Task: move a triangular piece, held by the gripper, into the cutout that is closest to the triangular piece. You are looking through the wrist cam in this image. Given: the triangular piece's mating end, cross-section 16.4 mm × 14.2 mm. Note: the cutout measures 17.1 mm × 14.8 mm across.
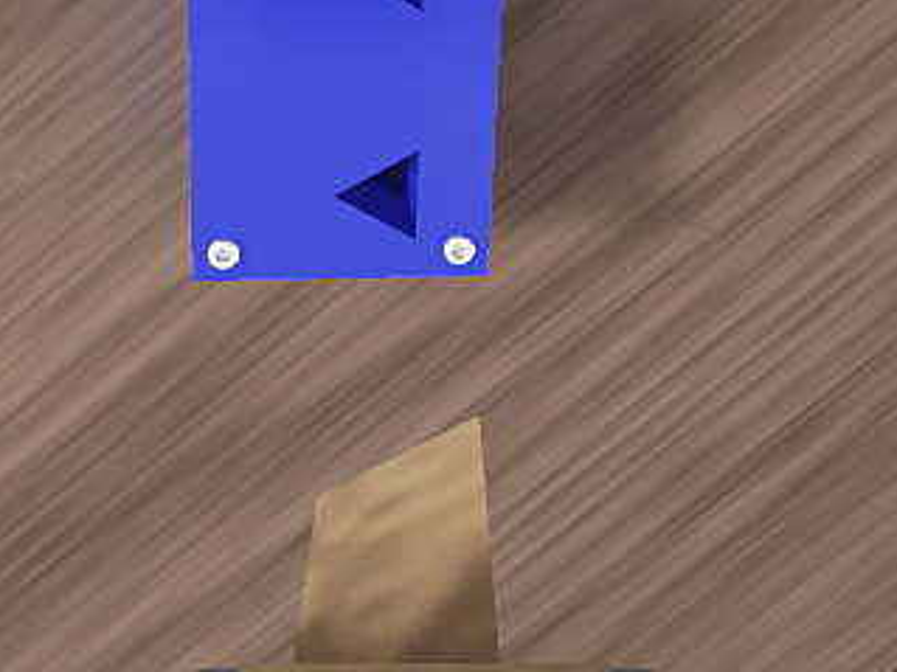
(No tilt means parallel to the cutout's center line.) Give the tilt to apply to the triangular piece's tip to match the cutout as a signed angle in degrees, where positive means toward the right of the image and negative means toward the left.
-6°

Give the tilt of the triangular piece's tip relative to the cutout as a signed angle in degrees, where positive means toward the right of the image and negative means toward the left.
+6°

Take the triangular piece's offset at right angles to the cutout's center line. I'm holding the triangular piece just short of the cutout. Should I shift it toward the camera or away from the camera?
I should shift it away from the camera.

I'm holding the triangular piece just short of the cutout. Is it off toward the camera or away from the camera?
It's off toward the camera.

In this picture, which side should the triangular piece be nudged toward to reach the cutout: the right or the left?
It should be nudged toward the right.

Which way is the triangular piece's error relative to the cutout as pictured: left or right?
Left

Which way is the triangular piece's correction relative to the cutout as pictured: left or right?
Right
